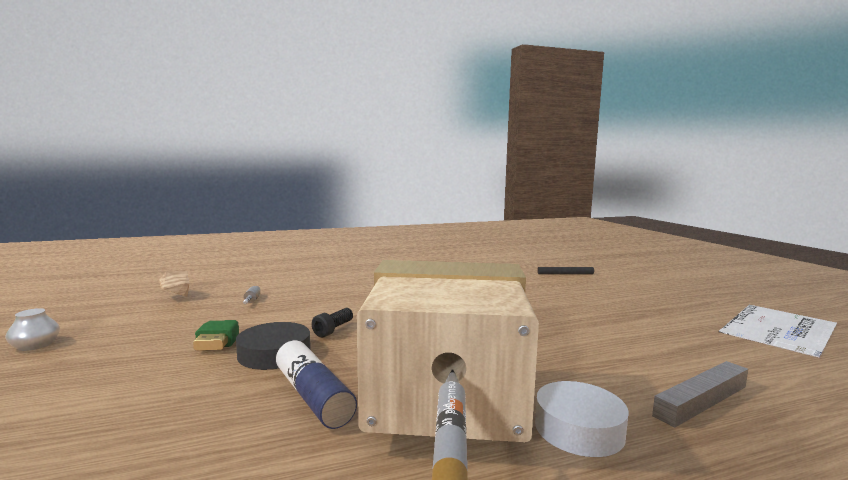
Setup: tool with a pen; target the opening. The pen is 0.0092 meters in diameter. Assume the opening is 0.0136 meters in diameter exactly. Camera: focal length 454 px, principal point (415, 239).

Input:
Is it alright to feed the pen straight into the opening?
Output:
Yes. It's lined up and straight, so guide it straight in.
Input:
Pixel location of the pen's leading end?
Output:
(452, 370)
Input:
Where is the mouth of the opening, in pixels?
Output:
(448, 368)
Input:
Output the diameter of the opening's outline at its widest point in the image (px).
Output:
35
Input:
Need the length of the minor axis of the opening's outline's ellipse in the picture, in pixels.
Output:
32
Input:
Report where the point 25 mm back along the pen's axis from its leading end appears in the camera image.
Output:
(451, 405)
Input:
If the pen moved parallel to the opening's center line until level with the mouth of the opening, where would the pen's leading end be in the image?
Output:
(452, 368)
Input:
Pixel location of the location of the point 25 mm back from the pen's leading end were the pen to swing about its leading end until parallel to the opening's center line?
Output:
(451, 406)
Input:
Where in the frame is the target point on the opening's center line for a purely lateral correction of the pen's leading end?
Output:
(448, 370)
